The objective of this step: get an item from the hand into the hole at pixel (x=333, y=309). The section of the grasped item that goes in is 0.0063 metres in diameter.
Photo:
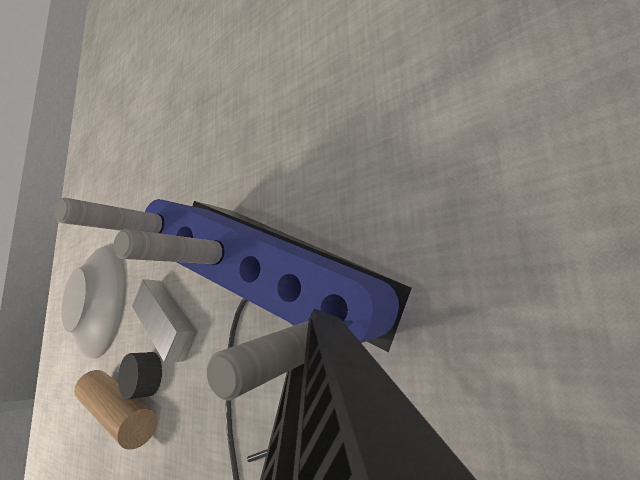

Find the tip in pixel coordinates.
[351, 321]
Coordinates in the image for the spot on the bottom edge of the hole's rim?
[336, 324]
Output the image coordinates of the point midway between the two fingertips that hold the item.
[314, 338]
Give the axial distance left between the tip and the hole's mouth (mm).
3 mm
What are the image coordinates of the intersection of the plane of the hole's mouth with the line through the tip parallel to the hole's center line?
[354, 321]
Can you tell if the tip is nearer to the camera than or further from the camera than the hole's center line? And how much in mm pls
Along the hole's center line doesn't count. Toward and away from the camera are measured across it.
nearer, 7 mm
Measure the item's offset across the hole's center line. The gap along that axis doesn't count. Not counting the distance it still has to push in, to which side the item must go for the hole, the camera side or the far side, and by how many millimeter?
To the far side, 7 mm.
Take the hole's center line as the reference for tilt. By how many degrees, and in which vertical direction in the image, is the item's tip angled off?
5° up
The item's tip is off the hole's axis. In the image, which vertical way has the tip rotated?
Up
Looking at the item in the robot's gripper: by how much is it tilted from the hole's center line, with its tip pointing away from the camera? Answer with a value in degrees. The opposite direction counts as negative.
-4
